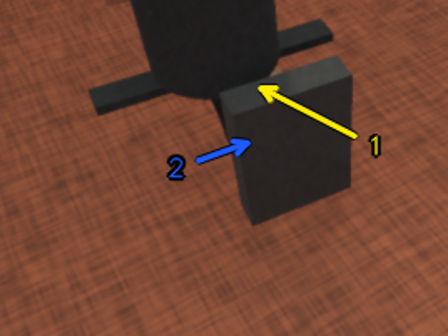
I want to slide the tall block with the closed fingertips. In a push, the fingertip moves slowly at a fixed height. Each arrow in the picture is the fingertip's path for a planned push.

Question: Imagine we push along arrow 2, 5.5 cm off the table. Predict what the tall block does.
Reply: It slides along with almost no turn.
